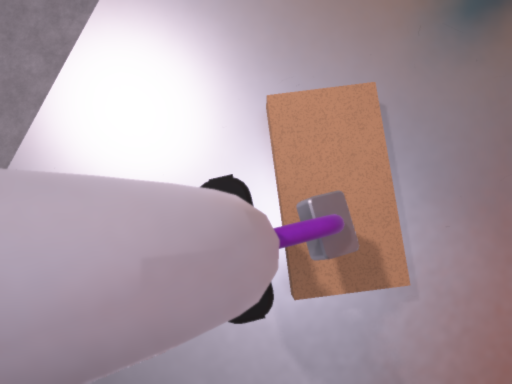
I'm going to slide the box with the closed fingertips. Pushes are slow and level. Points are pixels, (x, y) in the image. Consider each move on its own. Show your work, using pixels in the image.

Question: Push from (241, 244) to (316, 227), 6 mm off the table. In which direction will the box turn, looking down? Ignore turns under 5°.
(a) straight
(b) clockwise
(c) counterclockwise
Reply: Center of mass: (332, 189)
Looking along the push, its line passes 33 mm right of the center of mass.
Pushing on the right turns it counterclockwise.
Answer: c

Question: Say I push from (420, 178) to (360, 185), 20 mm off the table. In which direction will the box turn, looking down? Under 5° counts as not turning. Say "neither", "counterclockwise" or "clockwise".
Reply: Center of mass: (332, 189)
The line of the push goes through the center of mass.
That leaves almost no lever to turn it.
Answer: neither

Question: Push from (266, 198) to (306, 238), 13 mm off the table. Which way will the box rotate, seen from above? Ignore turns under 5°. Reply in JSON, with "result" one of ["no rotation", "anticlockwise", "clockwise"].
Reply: Center of mass: (332, 189)
Looking along the push, its line passes 53 mm right of the center of mass.
Pushing on the right turns it counterclockwise.
Answer: {"result": "anticlockwise"}

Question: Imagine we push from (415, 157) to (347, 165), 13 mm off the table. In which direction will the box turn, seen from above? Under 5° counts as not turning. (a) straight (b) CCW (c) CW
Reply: Center of mass: (332, 189)
Looking along the push, its line passes 24 mm right of the center of mass.
Pushing on the right turns it counterclockwise.
Answer: b

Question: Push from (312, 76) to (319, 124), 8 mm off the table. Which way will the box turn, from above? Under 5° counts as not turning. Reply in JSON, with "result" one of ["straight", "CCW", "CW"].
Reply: Center of mass: (332, 189)
Looking along the push, its line passes 1 mm right of the center of mass.
That leaves almost no lever to turn it.
Answer: {"result": "straight"}
